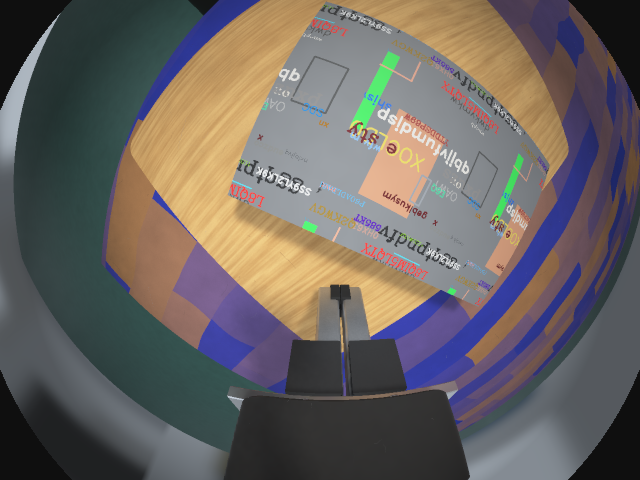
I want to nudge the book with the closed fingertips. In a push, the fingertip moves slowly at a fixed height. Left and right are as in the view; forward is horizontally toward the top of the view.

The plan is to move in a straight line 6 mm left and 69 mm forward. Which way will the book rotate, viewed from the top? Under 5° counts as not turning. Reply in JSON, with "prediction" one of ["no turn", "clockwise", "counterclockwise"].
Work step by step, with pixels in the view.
The push goes from (339, 294) to (332, 194).
In the view, it goes mostly up.
The center of mass is at (429, 163).
The push's line passes left of the center of mass.
Pushing up, left of the center of mass, turns it clockwise.
Answer: {"prediction": "clockwise"}
